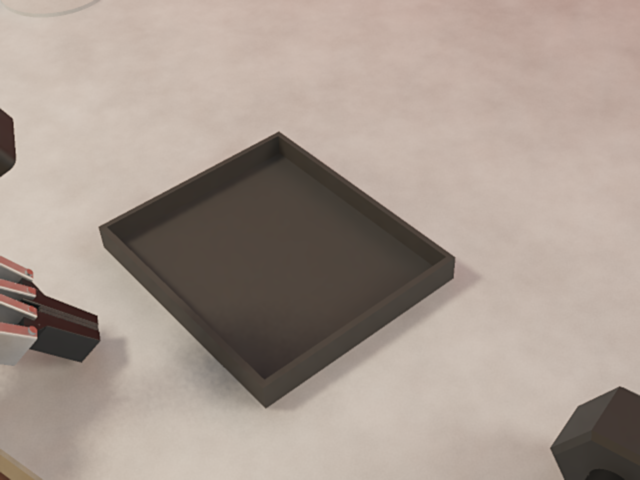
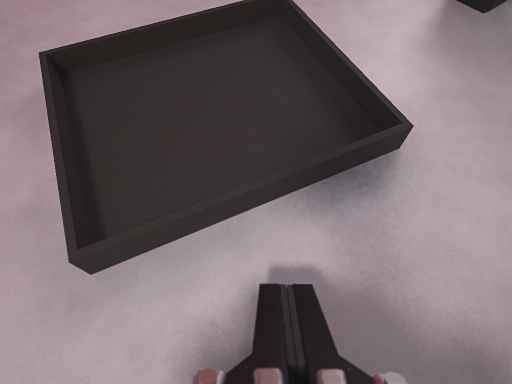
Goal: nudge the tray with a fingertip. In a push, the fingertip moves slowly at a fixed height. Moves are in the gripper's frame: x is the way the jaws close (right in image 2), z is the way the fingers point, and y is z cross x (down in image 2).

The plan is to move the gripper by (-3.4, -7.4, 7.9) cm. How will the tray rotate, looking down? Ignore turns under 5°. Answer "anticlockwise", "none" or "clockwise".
none
